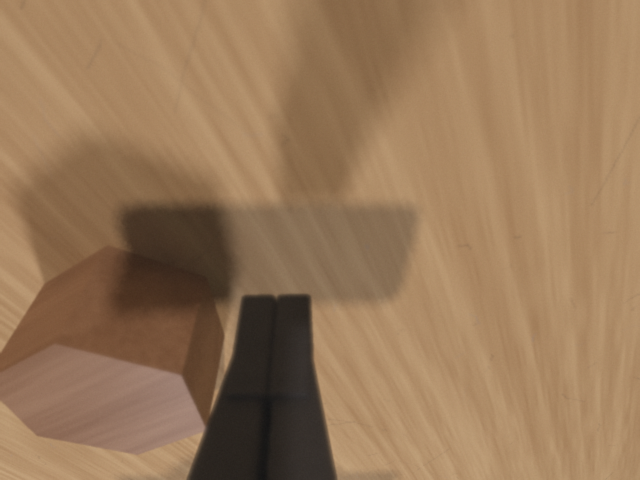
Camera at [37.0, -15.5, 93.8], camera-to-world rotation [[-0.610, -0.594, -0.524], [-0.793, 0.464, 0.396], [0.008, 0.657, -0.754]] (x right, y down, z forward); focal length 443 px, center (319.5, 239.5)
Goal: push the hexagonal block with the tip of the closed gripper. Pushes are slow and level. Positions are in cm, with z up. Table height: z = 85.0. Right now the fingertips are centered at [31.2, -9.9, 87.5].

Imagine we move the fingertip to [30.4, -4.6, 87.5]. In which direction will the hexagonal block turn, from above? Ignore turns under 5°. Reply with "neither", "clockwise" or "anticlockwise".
clockwise

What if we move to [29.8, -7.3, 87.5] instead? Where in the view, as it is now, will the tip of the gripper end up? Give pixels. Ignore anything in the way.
[240, 387]

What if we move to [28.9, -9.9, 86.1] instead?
[337, 325]

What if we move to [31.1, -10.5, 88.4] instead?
[298, 353]
